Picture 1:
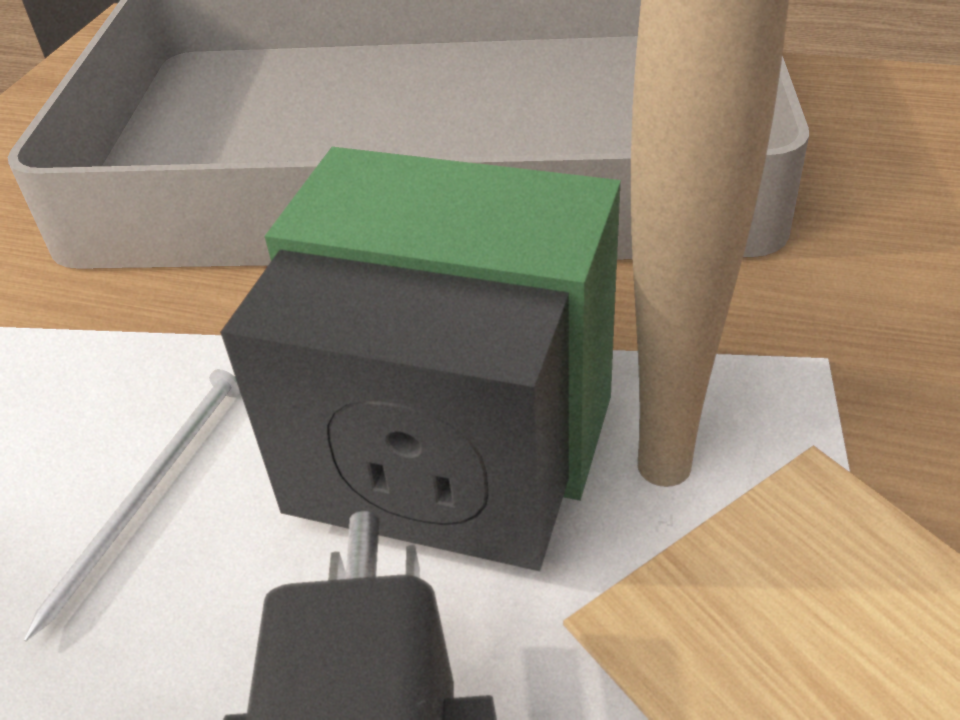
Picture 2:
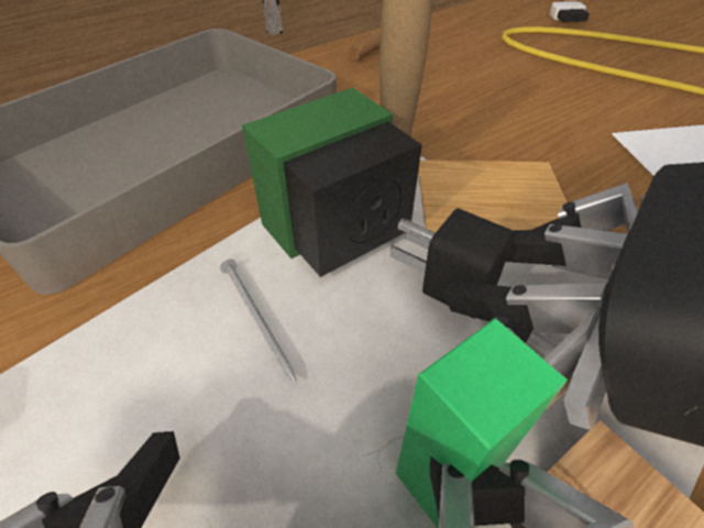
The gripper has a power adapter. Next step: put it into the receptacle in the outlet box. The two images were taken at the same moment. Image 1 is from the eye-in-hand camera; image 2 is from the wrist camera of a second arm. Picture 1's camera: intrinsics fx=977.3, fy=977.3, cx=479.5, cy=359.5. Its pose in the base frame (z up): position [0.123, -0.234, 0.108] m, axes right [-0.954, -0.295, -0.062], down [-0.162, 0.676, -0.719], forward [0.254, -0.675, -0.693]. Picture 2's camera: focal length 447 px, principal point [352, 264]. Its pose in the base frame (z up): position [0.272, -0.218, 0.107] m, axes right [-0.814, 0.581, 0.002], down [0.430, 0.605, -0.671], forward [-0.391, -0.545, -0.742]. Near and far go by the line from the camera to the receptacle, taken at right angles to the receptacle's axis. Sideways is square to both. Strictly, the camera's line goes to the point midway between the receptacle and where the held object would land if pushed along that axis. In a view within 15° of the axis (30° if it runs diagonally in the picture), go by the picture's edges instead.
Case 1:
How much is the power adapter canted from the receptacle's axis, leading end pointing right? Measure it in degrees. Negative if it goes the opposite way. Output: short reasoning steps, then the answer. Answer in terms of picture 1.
Leading end at [370, 540]
30 mm back along its center line: [360, 710]
If it were straight, that would be at [294, 705]
The difference has a component of 61.7 px right
At about 6.93 px/mm, that's 61.7 / 6.93 = 8.9 mm
Its back end leans asin(8.9 / 30) = 17° that way, so its leading end points left
=> -17

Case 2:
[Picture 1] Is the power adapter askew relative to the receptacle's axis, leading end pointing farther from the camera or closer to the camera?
Farther

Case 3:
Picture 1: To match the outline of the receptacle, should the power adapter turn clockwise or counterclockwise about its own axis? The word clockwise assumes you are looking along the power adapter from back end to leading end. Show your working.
Across its leading end, its midline runs from [328, 543] to [413, 536]
Matched to the receptacle, that would run from [328, 542] to [413, 537]
So it's rolled about 2° counterclockwise
=> Clockwise

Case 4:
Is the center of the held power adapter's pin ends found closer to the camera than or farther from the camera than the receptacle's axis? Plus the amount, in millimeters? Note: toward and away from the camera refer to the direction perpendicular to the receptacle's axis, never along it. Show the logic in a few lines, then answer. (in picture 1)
Picture 1: leading end at [370, 540], receptacle at [407, 466]
Picture 2: leading end at [399, 233], receptacle at [374, 212]
Let g be the gap along the axis, d the offset away from picture 1's camera, and s the offset to the right in picture 1
s ≈ -0.4 mm
In picture 1 it looks 13.5 mm out along the axis: 0.82 g + 0.57 d = 13.5
In picture 2 it looks -0.4 mm across the axis (down is positive): 0.85 d - 0.53 s = -0.4
Solving: g = 17.0 mm, d = -0.7 mm
=> 0.7 mm closer
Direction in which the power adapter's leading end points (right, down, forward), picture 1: [-0.03, -0.68, 0.73]
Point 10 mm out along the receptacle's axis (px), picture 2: [389, 225]
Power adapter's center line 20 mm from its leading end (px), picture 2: [441, 252]
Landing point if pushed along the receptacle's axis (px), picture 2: [374, 211]
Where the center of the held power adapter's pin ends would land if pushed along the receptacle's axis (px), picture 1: [406, 463]
